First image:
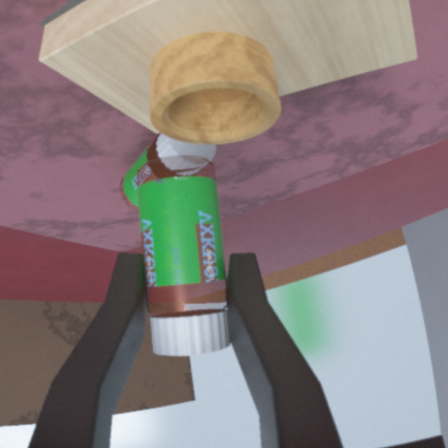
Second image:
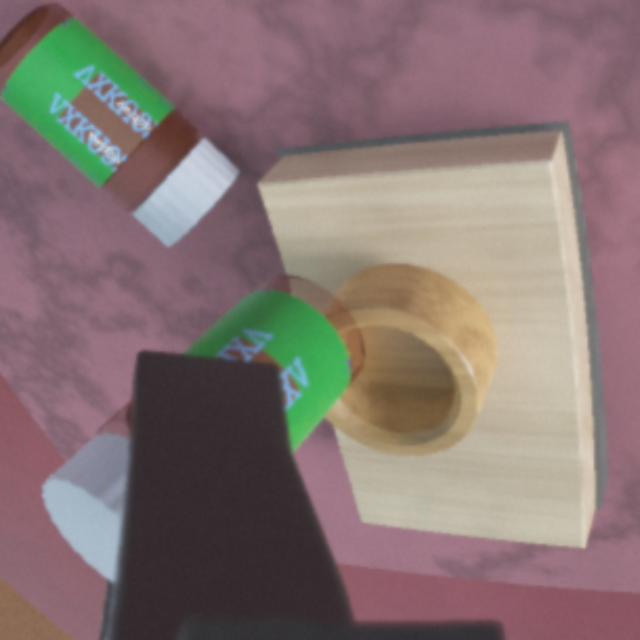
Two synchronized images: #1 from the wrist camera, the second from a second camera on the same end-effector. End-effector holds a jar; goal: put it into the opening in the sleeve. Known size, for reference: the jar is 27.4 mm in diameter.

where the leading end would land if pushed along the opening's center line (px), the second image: (326, 305)
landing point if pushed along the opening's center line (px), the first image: (174, 143)
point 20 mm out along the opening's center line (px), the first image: (219, 175)
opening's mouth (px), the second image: (386, 387)
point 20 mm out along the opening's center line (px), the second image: (353, 448)
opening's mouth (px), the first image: (215, 117)
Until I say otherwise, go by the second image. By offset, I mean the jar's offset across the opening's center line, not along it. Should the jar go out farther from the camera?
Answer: Yes
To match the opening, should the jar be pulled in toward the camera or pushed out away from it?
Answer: Pushed out
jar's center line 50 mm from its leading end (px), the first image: (188, 309)
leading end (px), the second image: (310, 327)
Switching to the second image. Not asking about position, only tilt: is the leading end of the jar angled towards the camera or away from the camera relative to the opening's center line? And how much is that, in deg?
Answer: towards, 4 deg
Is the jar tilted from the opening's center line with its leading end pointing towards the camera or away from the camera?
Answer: towards
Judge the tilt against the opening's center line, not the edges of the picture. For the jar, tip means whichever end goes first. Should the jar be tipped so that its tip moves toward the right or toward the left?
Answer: Its tip should move toward the left.
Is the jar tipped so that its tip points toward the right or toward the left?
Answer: Its tip points toward the right.
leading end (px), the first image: (175, 164)
